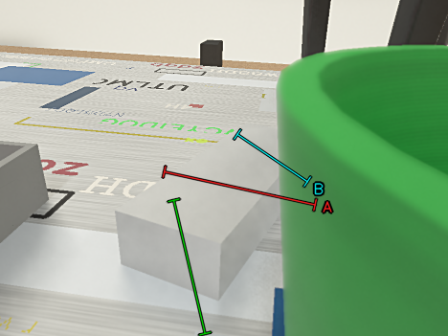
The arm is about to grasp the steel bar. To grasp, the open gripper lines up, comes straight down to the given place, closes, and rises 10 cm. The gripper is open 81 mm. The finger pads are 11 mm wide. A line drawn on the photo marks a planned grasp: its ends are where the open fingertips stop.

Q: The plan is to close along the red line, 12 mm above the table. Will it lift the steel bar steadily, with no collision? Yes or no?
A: Yes
